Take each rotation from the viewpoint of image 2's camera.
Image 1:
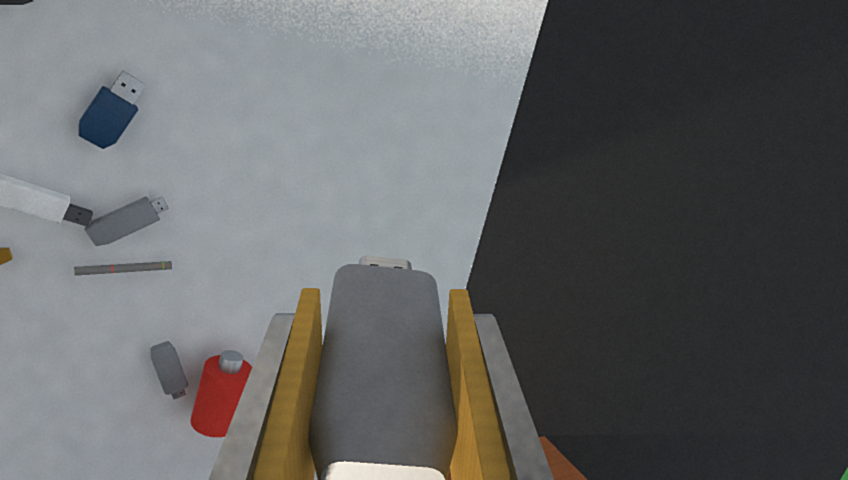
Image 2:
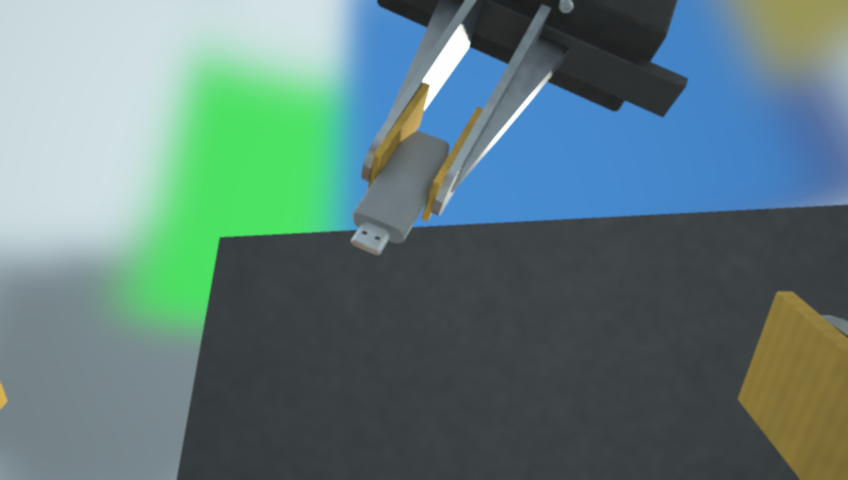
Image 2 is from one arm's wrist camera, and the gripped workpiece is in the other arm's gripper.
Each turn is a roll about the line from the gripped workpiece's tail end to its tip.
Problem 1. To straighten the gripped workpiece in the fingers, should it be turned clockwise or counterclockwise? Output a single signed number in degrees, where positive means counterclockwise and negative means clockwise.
-6
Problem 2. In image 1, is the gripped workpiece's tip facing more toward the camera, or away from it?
away
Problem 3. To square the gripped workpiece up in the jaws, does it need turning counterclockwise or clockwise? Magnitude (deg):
6 deg clockwise
